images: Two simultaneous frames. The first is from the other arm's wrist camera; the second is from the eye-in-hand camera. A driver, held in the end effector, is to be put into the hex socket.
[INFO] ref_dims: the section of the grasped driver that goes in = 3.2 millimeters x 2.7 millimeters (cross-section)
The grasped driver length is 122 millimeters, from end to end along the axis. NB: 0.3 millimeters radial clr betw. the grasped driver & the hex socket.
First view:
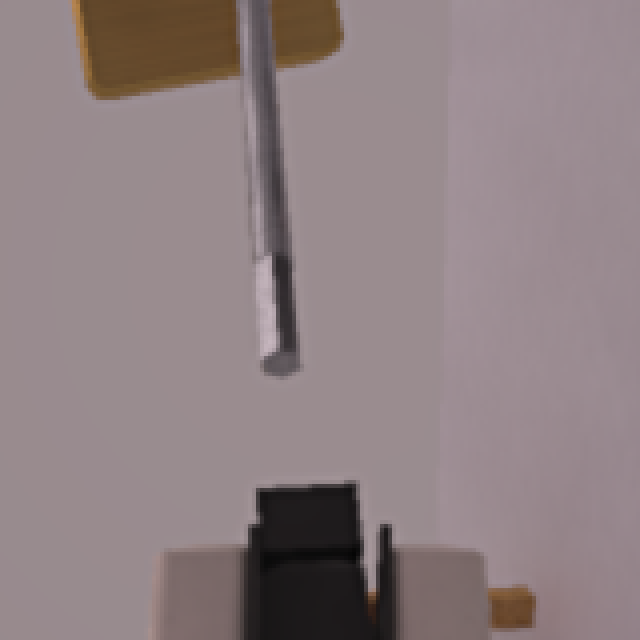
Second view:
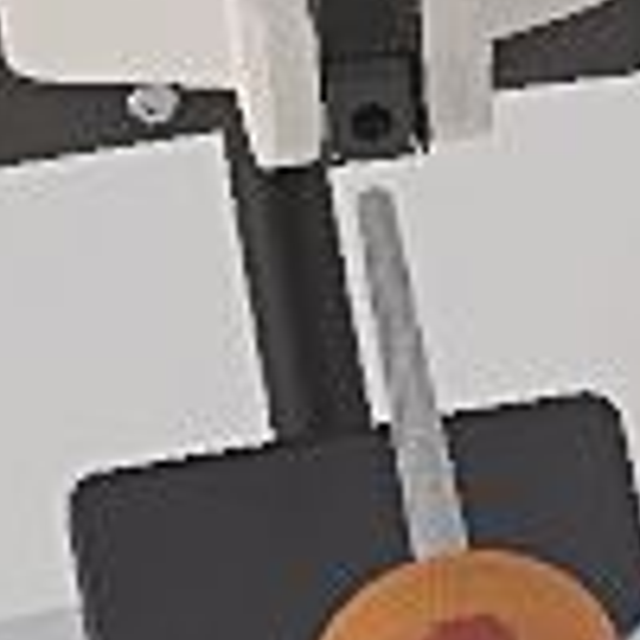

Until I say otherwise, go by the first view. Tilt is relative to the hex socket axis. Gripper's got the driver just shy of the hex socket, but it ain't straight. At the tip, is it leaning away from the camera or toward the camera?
Toward
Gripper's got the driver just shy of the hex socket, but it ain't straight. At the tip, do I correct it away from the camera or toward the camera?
Away
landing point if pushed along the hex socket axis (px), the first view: [290, 505]
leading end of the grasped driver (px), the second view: [373, 203]
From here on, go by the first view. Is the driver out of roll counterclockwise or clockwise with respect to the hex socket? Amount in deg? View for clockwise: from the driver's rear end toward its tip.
Unclear from this view: somewhere between 15° clockwise and 22° counterclockwise. I'd look again from closer, or from another side.
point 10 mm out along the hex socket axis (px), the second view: [383, 176]
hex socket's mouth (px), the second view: [372, 122]
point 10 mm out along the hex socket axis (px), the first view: [297, 396]
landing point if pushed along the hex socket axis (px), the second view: [360, 137]
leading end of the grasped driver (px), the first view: [281, 366]
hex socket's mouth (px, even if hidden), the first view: [306, 514]
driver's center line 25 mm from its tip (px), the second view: [403, 356]
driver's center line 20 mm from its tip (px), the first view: [266, 181]
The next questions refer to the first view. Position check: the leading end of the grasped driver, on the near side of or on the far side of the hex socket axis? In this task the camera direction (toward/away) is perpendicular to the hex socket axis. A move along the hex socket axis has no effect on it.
near side
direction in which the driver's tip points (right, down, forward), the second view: [-0.16, -0.63, 0.76]
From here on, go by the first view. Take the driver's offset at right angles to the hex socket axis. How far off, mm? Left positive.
1.0 mm
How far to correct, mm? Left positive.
-1.0 mm
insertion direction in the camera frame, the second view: [-0.17, -0.66, 0.74]
